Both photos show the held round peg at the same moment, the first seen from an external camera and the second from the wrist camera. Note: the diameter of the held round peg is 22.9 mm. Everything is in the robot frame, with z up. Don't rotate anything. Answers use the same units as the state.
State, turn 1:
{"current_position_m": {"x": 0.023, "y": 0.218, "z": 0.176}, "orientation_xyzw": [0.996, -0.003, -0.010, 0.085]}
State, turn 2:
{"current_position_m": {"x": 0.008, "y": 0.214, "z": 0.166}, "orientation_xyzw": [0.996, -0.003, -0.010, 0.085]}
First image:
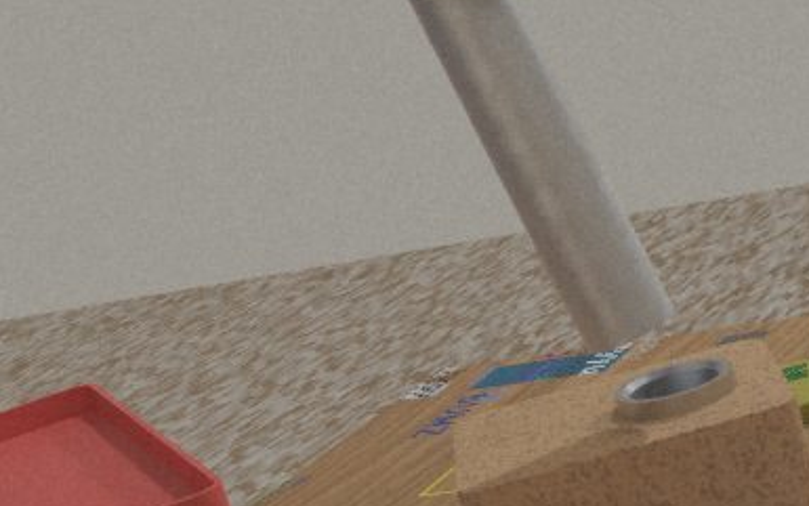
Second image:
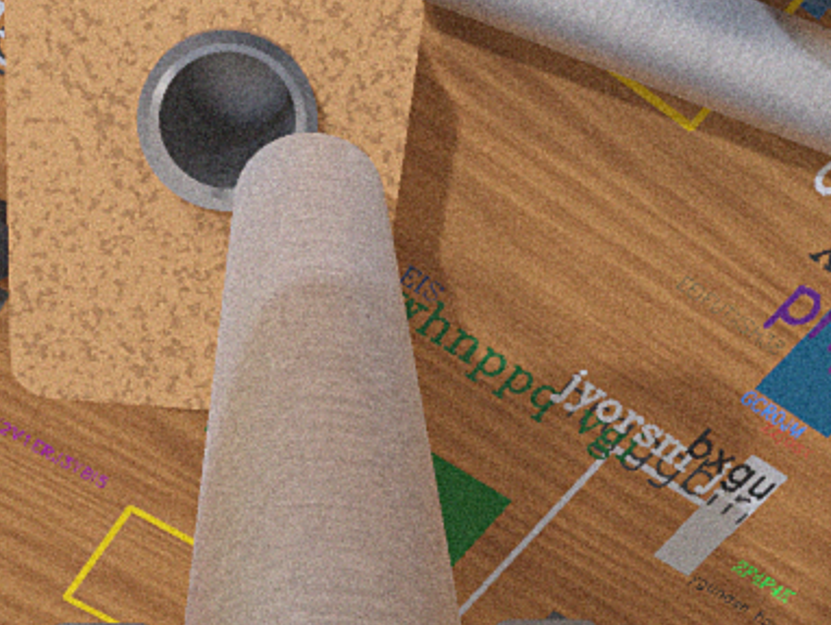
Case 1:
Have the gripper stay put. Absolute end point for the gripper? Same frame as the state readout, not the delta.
{"x": 0.008, "y": 0.214, "z": 0.166}

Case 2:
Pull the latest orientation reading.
[0.996, -0.003, -0.010, 0.085]

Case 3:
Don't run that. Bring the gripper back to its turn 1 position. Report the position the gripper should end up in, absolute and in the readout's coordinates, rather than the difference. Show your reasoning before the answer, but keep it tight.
Now at {"x": 0.008, "y": 0.214, "z": 0.166}
Move by {"x": 0.015, "y": 0.004, "z": 0.010}
x: 0.008 + 0.015 = 0.023
y: 0.214 + 0.004 = 0.218
z: 0.166 + 0.010 = 0.176
Answer: {"x": 0.023, "y": 0.218, "z": 0.176}
